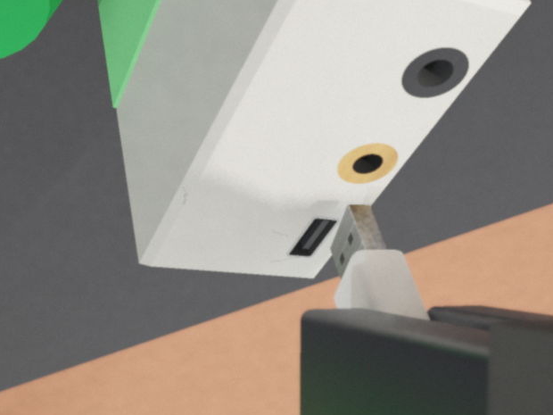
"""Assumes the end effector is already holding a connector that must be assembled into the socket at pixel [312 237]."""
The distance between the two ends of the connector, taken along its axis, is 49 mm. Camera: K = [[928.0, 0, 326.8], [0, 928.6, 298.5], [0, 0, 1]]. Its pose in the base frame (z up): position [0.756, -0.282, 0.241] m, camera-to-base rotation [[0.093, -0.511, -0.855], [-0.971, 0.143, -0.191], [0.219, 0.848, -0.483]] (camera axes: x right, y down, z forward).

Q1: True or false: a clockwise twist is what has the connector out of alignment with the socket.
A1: False
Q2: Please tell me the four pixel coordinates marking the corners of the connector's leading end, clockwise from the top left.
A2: [347, 203], [370, 203], [350, 248], [329, 248]
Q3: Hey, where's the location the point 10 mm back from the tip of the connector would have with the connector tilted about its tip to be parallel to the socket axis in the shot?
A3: [362, 271]
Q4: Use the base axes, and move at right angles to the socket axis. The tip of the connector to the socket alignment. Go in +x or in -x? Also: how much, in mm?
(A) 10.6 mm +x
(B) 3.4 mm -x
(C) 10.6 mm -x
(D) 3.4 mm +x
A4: C
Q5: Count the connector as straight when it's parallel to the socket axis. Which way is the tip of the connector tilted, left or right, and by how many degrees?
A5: Left, 3 degrees
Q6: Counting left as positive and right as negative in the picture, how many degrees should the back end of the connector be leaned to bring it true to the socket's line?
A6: 3°
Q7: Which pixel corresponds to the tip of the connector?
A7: [349, 226]
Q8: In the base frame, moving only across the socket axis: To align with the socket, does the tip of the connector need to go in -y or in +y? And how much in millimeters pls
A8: 4.9 mm +y
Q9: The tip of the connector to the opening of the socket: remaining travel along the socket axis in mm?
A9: 5.6 mm
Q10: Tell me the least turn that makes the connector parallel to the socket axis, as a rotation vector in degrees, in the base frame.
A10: [-1, -8, 0]
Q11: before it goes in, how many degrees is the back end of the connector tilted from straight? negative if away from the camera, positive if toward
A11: +7°
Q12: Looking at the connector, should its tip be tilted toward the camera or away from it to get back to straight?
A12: toward
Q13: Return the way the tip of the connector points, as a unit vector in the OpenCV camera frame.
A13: [-0.25, -0.77, 0.59]
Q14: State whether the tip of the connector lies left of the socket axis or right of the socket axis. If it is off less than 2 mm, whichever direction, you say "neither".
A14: right
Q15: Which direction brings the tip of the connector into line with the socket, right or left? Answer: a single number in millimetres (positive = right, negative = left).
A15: -7.4
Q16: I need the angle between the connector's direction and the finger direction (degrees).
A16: 46
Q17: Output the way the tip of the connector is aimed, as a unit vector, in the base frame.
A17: [-0.14, 0.02, -0.99]
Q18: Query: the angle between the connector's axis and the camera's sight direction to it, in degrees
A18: 50
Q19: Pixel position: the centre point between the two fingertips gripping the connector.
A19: [395, 368]
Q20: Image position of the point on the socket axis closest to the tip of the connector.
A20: [318, 261]
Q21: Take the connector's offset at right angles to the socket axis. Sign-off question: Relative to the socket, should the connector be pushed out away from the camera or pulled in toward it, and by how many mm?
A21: Out away from the camera, 9.1 mm
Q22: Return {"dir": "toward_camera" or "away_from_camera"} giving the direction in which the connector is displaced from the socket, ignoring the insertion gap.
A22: {"dir": "toward_camera"}
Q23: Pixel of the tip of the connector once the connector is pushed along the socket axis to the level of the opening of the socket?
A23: [342, 202]
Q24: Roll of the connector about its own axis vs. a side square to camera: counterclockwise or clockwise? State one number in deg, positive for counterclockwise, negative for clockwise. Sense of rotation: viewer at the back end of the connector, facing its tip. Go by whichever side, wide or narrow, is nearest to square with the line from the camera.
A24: -31
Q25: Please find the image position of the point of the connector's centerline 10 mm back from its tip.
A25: [364, 266]
